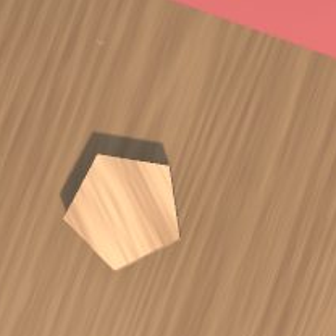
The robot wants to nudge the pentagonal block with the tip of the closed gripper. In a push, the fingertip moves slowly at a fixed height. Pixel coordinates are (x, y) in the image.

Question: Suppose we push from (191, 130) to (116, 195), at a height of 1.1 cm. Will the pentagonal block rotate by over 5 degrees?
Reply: Yes.
